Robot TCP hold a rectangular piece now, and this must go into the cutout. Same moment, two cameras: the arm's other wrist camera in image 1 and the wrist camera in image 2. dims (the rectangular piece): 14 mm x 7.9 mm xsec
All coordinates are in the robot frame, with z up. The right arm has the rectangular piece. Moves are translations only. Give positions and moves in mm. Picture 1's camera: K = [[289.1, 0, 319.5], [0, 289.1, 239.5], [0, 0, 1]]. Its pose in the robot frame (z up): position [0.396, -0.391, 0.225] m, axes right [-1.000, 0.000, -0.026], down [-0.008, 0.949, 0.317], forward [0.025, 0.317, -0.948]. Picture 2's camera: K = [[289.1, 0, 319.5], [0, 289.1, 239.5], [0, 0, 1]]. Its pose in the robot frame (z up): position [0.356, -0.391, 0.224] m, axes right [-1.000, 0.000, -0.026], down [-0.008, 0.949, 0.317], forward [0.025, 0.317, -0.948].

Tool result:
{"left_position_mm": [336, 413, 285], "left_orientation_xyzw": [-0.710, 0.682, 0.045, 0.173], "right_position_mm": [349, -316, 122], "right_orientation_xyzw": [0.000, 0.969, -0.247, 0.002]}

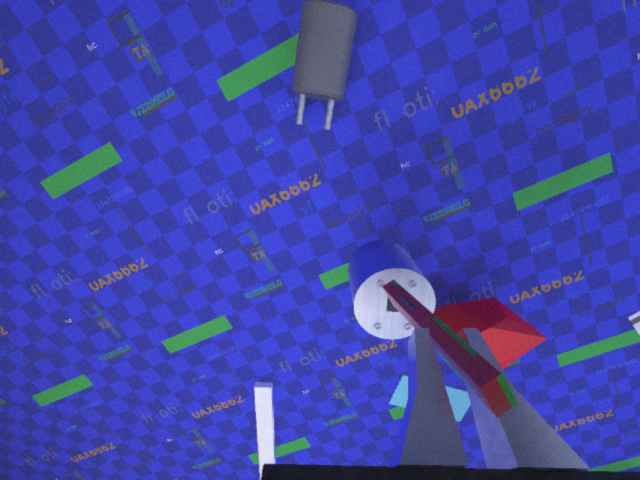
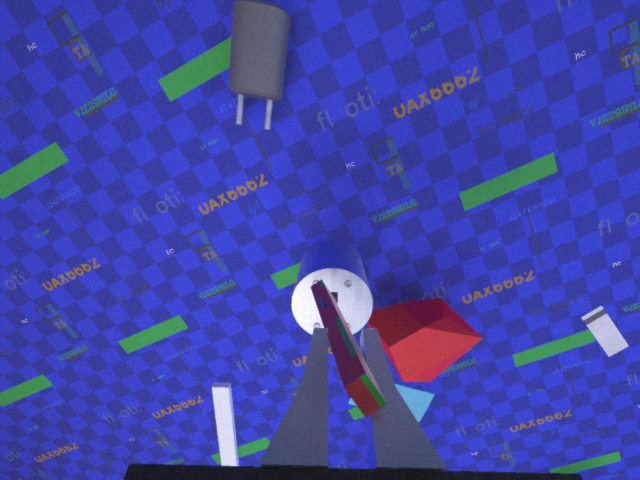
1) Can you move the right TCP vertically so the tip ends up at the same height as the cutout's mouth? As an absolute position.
[349, -316, 104]
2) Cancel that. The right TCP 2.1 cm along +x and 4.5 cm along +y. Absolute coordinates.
[370, -271, 122]
